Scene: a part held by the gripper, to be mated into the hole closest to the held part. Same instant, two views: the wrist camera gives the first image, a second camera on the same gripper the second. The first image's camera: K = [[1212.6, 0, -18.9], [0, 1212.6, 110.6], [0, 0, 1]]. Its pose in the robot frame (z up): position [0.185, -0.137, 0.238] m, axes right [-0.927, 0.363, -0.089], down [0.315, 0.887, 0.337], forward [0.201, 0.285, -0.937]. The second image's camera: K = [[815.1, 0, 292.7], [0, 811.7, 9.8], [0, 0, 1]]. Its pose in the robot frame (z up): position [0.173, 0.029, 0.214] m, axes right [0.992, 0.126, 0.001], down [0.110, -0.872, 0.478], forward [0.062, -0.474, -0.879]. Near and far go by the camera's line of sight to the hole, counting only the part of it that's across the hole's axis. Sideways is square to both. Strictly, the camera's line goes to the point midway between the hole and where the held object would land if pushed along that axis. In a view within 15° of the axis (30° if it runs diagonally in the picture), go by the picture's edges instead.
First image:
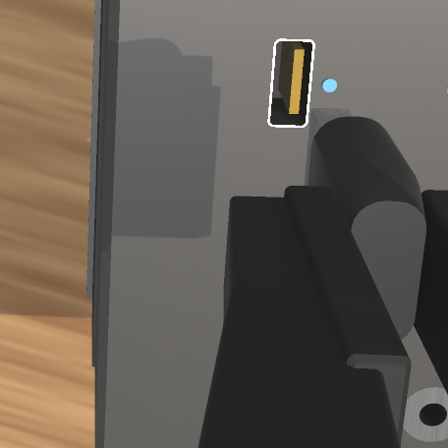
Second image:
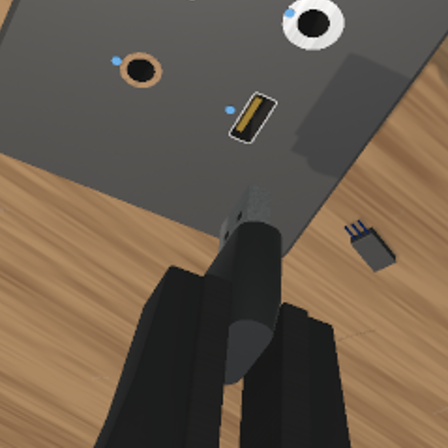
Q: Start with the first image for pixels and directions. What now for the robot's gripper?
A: It's lined up and straight, so guide it straight in.
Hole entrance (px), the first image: [291, 83]
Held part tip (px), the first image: [325, 154]
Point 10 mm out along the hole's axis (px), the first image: [302, 107]
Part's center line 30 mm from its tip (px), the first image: [380, 268]
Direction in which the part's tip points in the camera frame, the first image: [0.09, -0.33, 0.94]
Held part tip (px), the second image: [245, 208]
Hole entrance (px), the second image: [252, 118]
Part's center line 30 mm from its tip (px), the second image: [235, 346]
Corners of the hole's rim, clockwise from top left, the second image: [255, 92], [276, 102], [249, 143], [229, 134]
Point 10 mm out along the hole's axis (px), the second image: [250, 147]
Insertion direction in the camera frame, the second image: [0.00, -0.48, 0.88]
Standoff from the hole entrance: 28 mm
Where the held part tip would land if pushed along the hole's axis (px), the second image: [252, 119]
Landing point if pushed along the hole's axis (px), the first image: [290, 82]
